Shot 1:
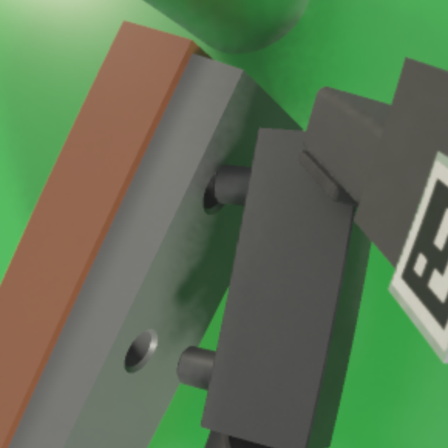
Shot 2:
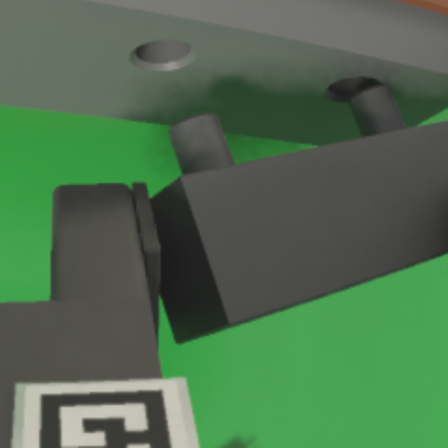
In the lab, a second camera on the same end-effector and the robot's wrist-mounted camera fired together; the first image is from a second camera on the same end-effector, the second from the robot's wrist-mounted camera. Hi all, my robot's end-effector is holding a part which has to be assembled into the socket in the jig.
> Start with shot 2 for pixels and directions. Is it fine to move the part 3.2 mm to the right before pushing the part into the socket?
No. That move goes the wrong way. Tilt the part's back end 13 degrees to the left and 10 degrees nearer to the camera, pivoting on its leading end. Shift the part 3.2 mm to the left. Then guide it straight in.

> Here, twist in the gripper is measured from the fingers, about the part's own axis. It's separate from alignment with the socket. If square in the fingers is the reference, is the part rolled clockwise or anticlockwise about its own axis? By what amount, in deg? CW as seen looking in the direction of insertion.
Clockwise, 21 degrees
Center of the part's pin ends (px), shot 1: [204, 273]
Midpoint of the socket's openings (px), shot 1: [179, 272]
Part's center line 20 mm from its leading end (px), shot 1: [290, 288]
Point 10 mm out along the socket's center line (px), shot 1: [215, 291]
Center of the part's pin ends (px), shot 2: [287, 105]
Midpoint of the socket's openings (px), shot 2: [264, 73]
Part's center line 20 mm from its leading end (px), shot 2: [326, 213]
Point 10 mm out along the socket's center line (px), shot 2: [271, 125]
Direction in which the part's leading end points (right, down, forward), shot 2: [-0.30, -0.94, 0.17]
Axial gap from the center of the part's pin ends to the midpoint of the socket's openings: 6.7 mm
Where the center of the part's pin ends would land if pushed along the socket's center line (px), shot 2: [282, 70]
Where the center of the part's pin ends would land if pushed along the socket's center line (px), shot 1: [180, 260]

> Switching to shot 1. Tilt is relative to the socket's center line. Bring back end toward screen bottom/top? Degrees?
Toward screen bottom, 16°

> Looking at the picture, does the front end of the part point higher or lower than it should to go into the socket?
lower

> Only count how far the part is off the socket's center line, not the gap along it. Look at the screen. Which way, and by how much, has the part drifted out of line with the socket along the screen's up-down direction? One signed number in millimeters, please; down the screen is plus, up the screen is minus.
-2.2 mm

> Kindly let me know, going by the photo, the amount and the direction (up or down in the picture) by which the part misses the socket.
Up, 2.2 mm
